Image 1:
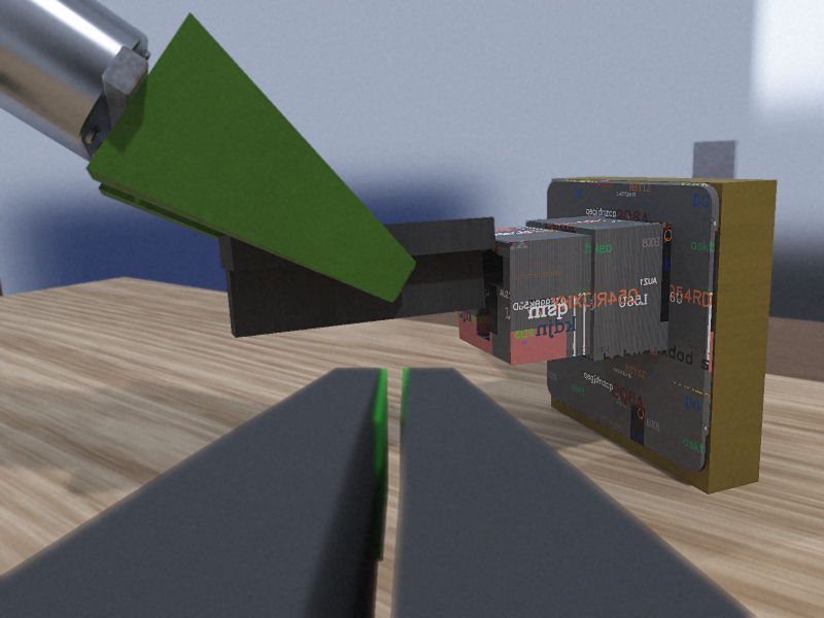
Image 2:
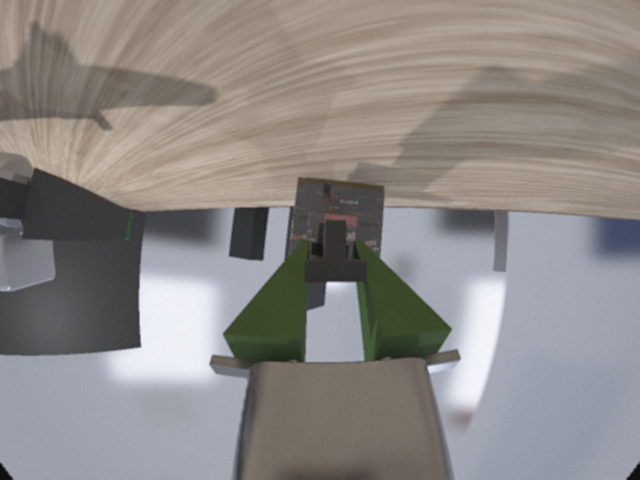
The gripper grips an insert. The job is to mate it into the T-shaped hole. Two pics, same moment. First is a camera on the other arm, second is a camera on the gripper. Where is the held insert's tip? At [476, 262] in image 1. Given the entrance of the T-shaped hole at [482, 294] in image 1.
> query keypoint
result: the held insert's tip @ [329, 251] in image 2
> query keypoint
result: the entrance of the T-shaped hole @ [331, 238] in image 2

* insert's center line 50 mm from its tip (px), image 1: [327, 276]
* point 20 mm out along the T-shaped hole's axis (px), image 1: [426, 301]
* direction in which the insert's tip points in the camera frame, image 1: [0.93, -0.10, 0.36]
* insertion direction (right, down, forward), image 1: [0.93, -0.10, 0.36]
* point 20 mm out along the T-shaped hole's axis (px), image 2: [332, 236]
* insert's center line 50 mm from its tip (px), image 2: [332, 251]
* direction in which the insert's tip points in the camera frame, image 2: [0.00, 0.09, 1.00]
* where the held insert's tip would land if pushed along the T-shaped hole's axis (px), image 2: [329, 251]
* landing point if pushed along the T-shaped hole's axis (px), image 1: [482, 262]

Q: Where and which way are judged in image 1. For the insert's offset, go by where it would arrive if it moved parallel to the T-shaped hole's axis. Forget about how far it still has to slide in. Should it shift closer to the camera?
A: No

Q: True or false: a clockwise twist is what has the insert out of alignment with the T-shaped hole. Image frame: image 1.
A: False

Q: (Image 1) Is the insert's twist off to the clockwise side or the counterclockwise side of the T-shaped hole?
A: counterclockwise

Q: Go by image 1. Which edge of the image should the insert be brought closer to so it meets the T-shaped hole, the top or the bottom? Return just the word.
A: bottom
